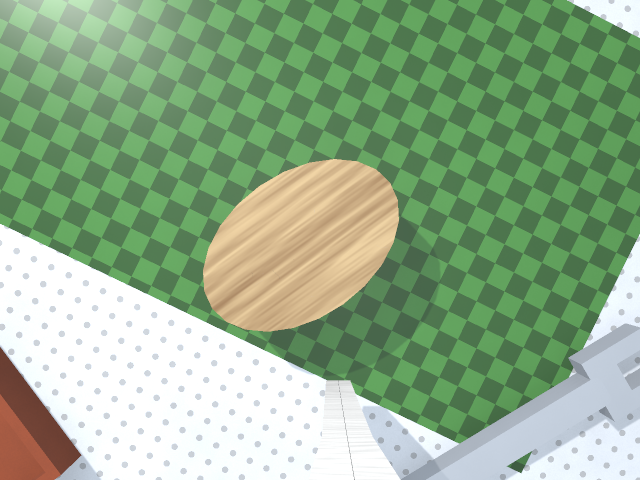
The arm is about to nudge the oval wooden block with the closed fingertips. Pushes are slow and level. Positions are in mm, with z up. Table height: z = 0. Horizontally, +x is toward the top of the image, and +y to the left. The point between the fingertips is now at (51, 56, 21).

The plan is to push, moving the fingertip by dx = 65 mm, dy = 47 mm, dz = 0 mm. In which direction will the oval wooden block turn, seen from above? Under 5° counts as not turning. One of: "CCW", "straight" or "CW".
CW
